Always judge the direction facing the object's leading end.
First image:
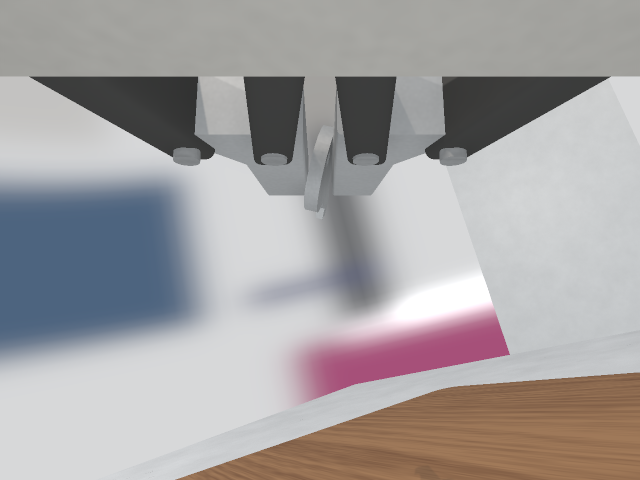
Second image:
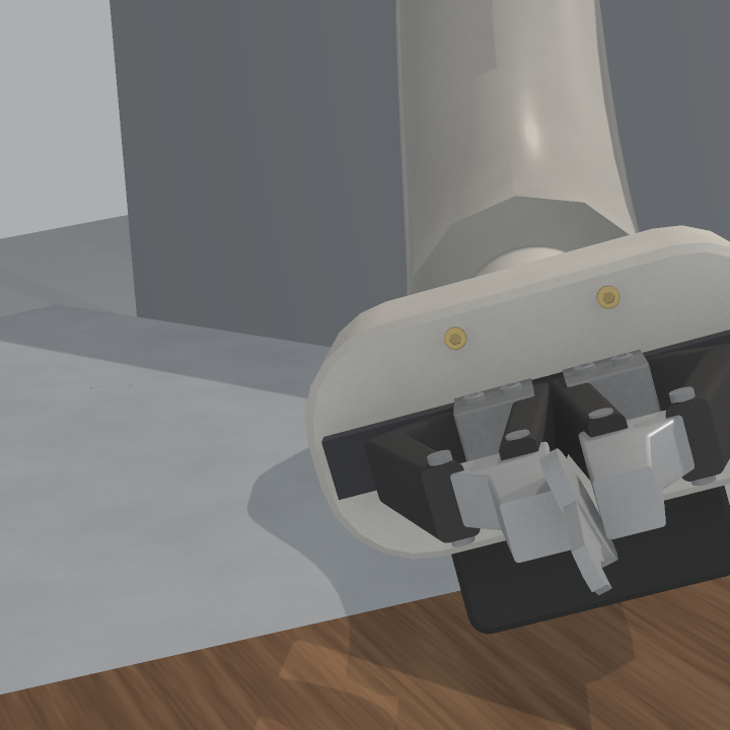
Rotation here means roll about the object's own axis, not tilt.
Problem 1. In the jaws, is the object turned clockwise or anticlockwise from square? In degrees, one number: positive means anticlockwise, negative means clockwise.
15
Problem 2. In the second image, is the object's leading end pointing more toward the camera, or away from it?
toward
